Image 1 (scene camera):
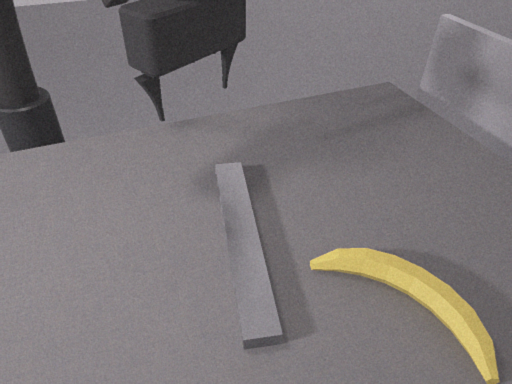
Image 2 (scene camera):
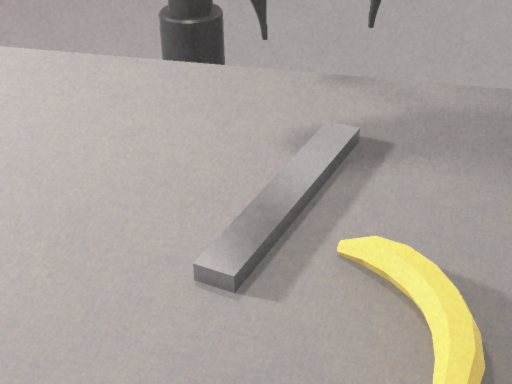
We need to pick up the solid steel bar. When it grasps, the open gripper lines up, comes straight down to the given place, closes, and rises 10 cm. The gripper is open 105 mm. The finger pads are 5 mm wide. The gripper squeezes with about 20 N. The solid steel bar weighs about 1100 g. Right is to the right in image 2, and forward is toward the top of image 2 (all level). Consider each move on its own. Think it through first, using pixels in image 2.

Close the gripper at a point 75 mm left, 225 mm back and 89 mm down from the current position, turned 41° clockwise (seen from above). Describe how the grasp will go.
Open fingertips: [181, 229] and [301, 263]
Their height above the table: 10 mm
Way in: clear.
The fingers overlap it by 6 mm from their tips.
Width at the pads: 34 mm
Once gripped, the pads press on it head-on.
Weight: about 1100 g
Center of mass: [288, 193], 89 mm horizontally from the middle of where it's gripped
That's more twist than the pads can resist.
Answer: It swings in the fingers, since they grip too far from its center of mass.

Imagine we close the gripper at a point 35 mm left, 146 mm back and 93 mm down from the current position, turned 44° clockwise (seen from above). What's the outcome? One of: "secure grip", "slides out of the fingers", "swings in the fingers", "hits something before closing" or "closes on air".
Open fingertips: [235, 180] and [343, 209]
Their height above the table: 7 mm
Way in: clear.
The fingers overlap it by 9 mm from their tips.
Width at the pads: 34 mm
Once gripped, the pads press on it head-on.
Weight: about 1100 g
Center of mass: [288, 193], 2 mm horizontally from the middle of where it's gripped
The pads can hold that.
Answer: secure grip
